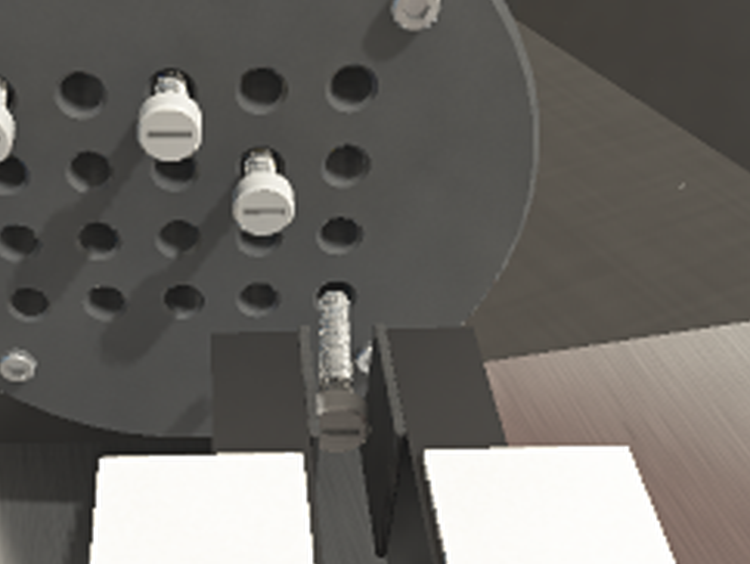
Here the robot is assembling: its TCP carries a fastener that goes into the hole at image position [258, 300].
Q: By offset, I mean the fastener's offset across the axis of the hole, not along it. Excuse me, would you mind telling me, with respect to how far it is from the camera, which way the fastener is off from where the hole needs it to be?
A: Too near the camera
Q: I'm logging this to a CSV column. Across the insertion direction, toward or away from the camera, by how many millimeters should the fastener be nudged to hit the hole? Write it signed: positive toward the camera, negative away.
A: -5.6
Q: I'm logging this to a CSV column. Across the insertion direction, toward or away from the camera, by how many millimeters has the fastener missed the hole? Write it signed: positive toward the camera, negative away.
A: 5.6
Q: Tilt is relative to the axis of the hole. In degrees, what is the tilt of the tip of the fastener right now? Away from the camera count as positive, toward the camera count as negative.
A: +4.2°
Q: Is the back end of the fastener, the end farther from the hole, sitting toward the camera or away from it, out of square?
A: Toward the camera
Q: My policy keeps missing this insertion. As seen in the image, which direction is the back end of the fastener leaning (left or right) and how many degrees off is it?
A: Left, 4.5 degrees
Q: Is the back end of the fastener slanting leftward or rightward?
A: It slants leftward.
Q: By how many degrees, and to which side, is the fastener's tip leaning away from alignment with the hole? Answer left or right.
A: 4.5 degrees, right
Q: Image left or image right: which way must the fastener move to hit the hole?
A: Image left
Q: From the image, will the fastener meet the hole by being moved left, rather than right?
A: Yes
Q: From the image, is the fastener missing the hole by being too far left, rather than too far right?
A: No
